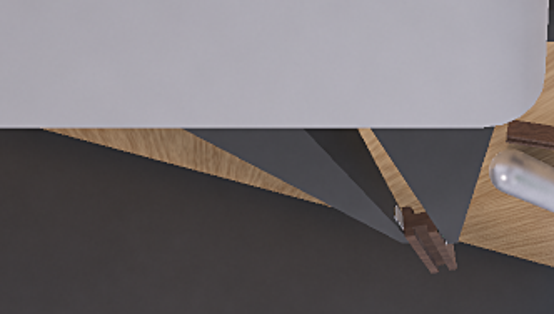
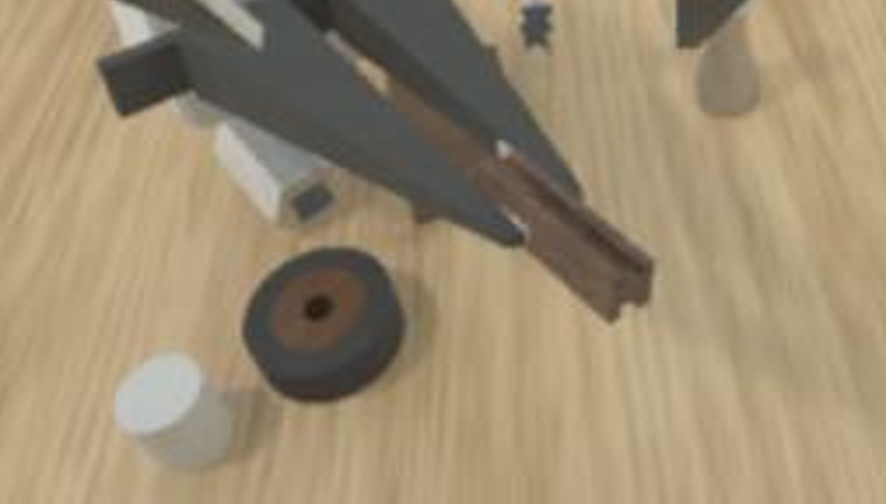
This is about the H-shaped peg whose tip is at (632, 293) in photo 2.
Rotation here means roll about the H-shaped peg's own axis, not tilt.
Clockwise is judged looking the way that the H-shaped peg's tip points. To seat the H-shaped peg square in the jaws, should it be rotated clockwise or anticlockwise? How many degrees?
11° clockwise
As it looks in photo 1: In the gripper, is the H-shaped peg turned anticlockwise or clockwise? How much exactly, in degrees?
11° anticlockwise
